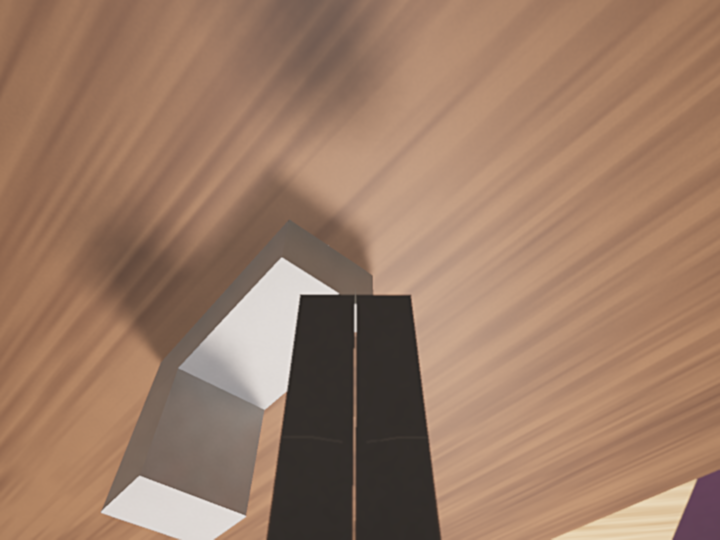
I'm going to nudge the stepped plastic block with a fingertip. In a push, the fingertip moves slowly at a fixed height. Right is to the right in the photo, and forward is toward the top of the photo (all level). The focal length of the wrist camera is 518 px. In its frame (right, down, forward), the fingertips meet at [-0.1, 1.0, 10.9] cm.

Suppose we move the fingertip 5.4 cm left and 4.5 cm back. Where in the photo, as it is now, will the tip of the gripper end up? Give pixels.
[150, 445]

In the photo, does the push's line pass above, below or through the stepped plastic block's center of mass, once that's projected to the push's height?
Above it

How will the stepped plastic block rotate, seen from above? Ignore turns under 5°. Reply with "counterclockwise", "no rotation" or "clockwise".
counterclockwise
